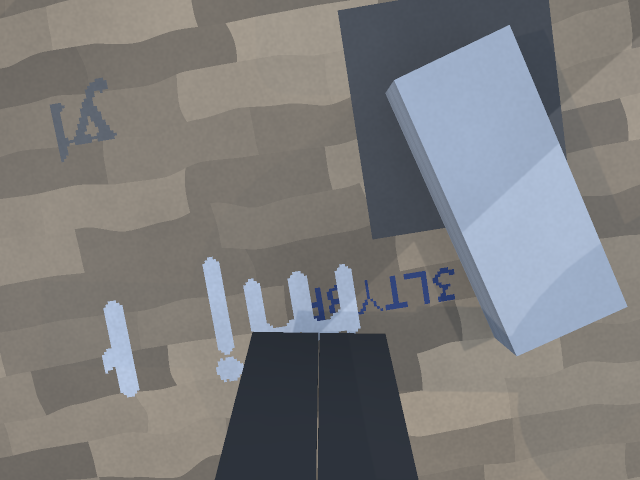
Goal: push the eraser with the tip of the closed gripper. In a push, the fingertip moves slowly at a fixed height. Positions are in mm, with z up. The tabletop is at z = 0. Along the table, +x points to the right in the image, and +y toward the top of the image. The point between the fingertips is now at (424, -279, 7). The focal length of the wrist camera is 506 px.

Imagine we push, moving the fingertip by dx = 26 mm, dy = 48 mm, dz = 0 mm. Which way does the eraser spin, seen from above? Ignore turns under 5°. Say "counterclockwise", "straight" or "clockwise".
clockwise
